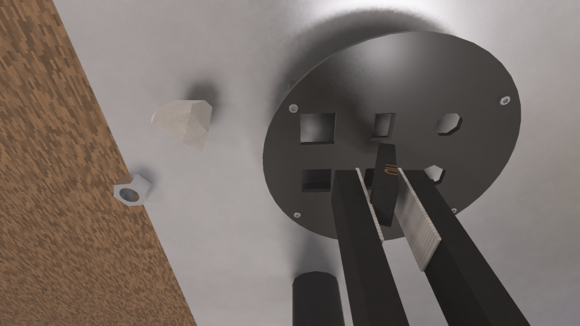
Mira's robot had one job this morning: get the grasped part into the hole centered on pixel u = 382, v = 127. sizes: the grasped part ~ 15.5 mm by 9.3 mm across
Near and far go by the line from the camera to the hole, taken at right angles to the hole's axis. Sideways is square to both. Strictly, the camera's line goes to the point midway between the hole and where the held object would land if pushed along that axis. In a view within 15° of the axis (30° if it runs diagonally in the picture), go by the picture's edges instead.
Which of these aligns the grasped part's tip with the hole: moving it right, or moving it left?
Right
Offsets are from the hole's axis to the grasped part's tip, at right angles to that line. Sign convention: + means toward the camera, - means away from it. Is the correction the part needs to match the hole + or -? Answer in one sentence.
The correction is +.
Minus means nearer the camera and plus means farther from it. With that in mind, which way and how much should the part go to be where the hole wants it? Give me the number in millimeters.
-12.6 mm
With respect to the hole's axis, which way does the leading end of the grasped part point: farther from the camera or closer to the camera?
Farther
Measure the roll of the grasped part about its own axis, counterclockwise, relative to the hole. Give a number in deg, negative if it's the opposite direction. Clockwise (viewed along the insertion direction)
-2
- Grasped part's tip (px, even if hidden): [384, 155]
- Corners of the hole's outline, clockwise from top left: [376, 115], [393, 114], [388, 138], [372, 139]
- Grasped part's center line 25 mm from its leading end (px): [384, 167]
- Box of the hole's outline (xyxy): [372, 114, 393, 139]
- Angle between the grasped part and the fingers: 26°
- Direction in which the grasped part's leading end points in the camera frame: [0.34, -0.30, 0.89]
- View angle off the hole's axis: 34°
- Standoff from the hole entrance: 9.8 mm
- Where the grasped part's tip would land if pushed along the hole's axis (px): [380, 146]
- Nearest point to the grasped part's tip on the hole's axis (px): [387, 135]
